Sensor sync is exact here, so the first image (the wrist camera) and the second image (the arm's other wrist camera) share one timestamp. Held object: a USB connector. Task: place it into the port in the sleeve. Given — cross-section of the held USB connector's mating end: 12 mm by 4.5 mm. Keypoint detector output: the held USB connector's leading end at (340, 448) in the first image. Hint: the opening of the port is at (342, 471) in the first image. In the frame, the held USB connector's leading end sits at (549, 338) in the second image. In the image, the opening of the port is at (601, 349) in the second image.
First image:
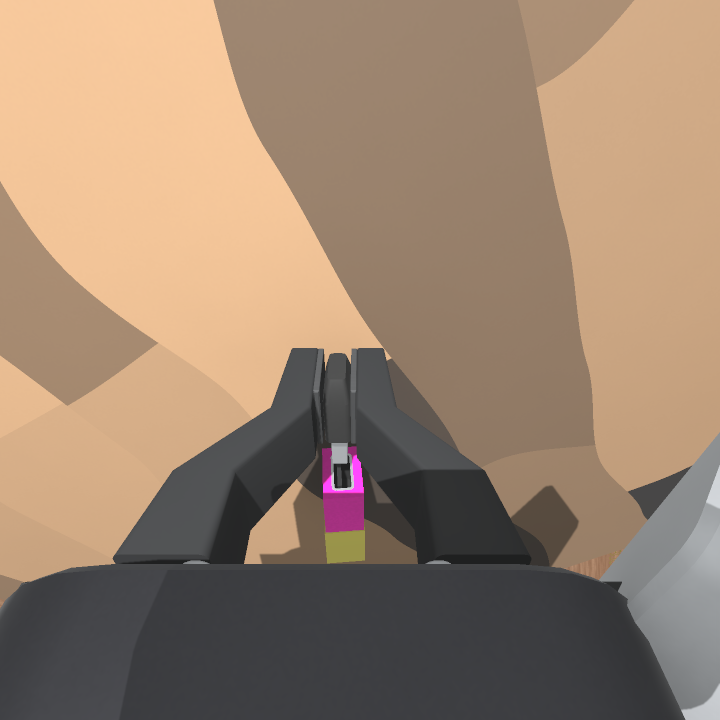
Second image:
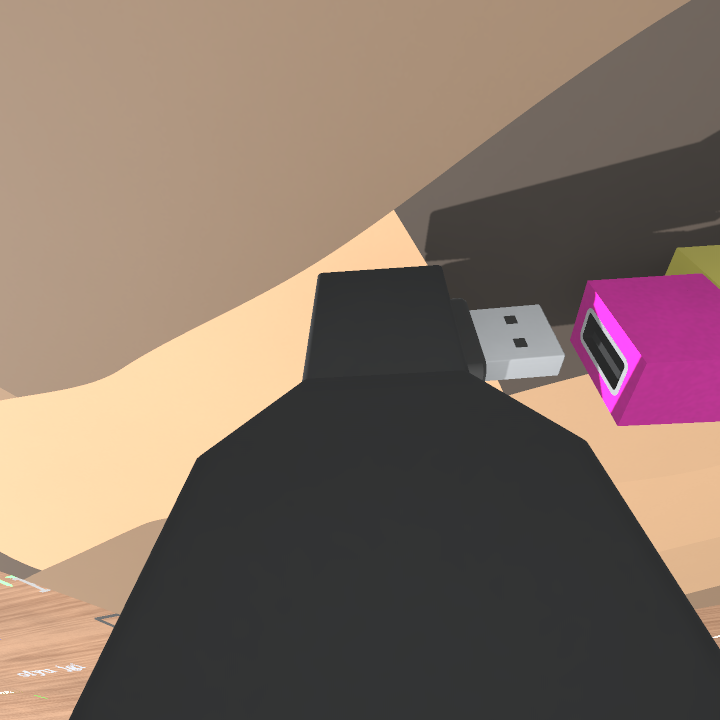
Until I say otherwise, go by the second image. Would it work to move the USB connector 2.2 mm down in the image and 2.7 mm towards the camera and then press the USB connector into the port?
No. Roll the USB connector 5° counterclockwise, as seen from its rear end. Then make that move, and push it straight in.
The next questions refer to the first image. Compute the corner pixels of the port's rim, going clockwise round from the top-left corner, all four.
(333, 456), (349, 455), (351, 487), (334, 488)
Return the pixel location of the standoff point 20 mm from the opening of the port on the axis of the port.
(340, 426)
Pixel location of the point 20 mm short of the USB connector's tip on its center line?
(338, 402)
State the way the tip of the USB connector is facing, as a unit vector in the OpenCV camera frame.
[0.00, 0.77, 0.63]
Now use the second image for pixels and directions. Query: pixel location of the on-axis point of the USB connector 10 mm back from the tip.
(485, 343)
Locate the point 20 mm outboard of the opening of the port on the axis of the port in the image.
(468, 357)
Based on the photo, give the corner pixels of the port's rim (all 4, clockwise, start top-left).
(590, 311), (625, 365), (614, 391), (582, 337)
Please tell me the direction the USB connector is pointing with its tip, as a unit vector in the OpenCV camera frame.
[1.00, -0.08, -0.03]
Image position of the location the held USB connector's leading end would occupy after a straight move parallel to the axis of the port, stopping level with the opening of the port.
(592, 335)
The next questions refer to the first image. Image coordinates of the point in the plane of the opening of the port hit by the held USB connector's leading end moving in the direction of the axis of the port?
(341, 462)
